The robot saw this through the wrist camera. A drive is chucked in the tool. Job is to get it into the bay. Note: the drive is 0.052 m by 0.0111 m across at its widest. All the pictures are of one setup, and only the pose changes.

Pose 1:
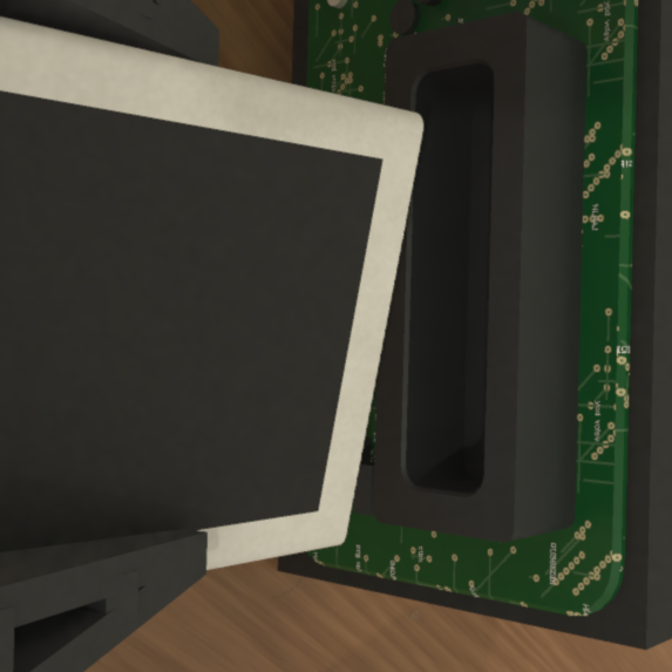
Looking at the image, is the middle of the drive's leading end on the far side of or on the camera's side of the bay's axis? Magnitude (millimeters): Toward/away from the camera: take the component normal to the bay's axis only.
1.9 mm to the far side

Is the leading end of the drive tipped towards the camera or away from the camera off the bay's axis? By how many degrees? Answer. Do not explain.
5° towards

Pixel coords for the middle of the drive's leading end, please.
x=356, y=327

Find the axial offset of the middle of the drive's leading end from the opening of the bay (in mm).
12.8

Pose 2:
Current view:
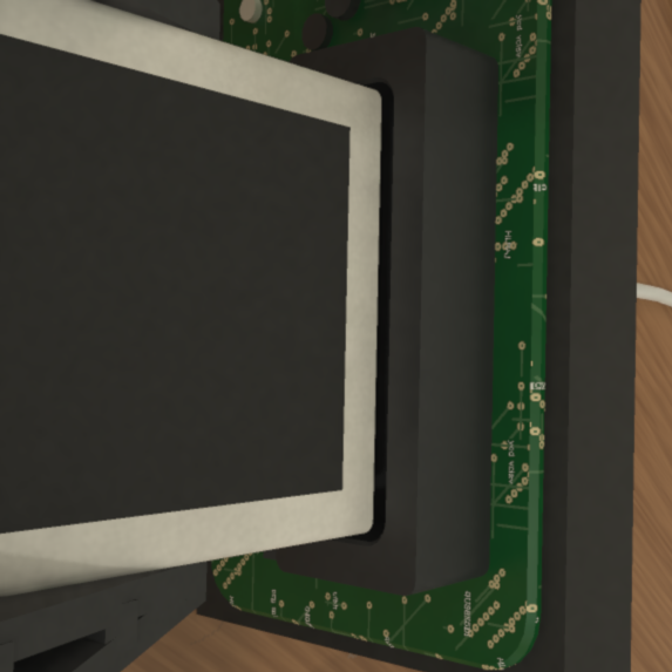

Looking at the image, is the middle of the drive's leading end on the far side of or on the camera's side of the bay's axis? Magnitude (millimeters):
0.0 mm

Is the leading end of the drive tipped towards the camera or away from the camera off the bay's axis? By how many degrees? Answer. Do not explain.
0°

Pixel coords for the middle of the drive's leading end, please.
x=346, y=311

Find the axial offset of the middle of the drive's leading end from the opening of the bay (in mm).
0.1

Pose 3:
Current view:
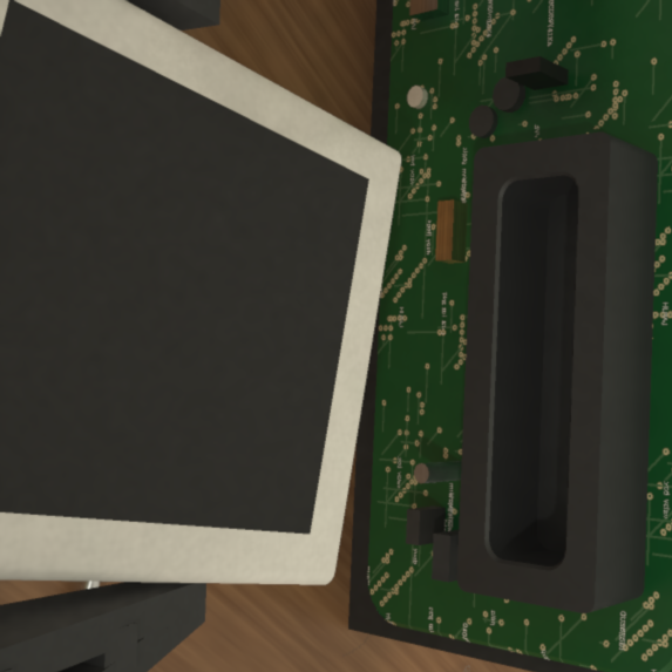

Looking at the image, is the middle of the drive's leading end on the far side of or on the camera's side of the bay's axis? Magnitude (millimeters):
6.8 mm to the far side

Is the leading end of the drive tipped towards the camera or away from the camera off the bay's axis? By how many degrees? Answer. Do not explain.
2° away

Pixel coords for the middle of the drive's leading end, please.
x=337, y=358

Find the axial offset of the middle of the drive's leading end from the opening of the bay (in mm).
29.5

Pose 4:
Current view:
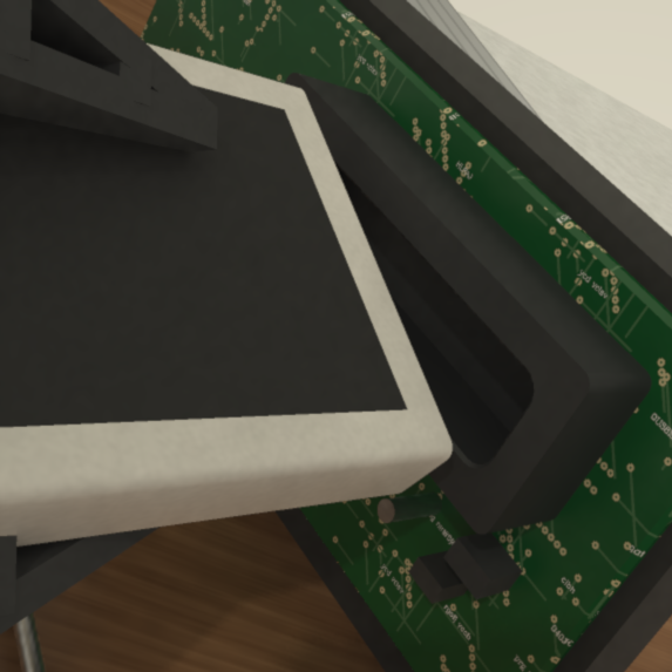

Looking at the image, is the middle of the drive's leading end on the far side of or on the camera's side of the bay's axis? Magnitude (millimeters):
0.6 mm to the camera's side

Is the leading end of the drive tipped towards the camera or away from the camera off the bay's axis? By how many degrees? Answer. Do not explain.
0°

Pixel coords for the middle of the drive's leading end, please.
x=346, y=281

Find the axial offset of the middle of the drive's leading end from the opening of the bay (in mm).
5.8

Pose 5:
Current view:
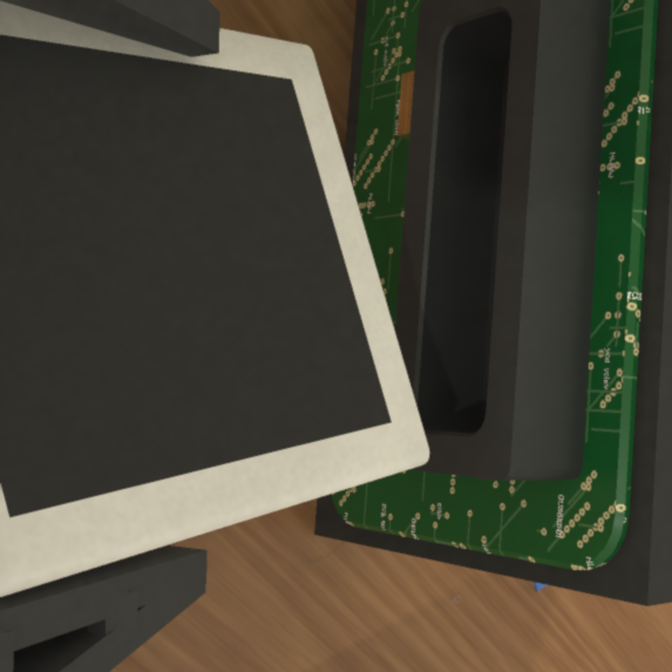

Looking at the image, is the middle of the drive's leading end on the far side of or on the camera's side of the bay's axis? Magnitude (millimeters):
2.4 mm to the far side

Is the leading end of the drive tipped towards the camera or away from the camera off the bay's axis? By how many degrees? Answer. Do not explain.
12° away

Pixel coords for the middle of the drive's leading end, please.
x=340, y=263

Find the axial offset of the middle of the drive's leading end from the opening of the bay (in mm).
14.9

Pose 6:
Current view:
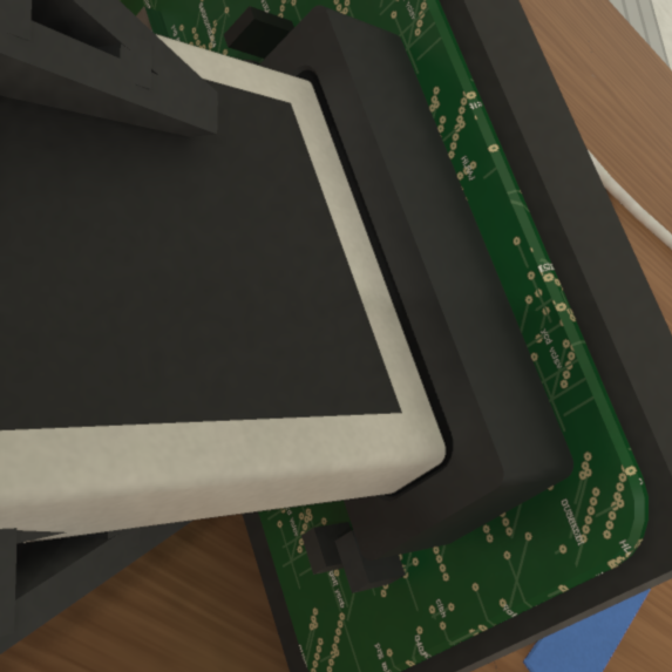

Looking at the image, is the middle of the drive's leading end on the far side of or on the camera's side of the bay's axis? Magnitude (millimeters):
1.1 mm to the camera's side

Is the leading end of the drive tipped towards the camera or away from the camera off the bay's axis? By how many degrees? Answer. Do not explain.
0°

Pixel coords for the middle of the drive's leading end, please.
x=347, y=278

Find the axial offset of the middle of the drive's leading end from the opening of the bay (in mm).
0.2

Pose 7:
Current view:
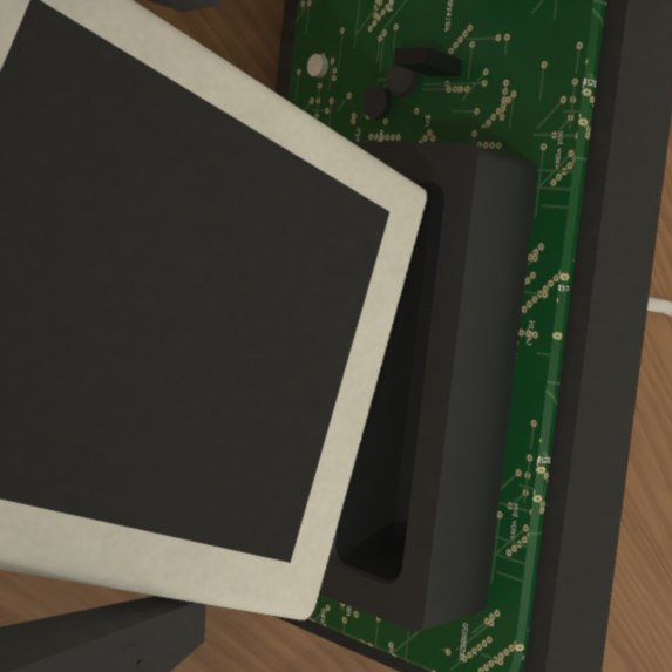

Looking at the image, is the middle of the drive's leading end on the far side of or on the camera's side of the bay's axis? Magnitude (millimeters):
10.2 mm to the camera's side

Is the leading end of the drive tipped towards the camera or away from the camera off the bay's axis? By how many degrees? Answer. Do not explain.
3° towards

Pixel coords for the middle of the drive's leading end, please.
x=344, y=391

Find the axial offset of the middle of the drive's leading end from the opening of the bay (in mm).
16.5

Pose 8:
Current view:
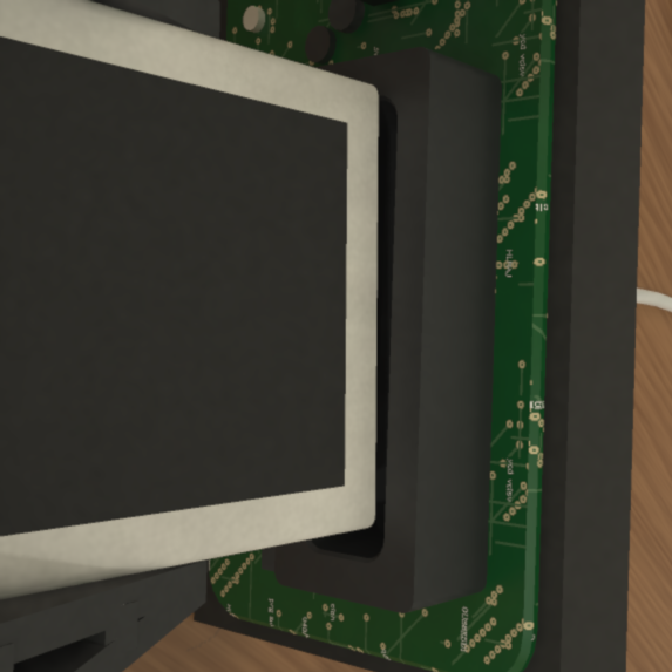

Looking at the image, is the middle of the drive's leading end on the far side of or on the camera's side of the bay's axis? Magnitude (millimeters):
0.0 mm

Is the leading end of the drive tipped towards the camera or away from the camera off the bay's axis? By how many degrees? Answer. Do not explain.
0°

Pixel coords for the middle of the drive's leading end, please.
x=345, y=306

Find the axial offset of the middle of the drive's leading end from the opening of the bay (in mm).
0.6
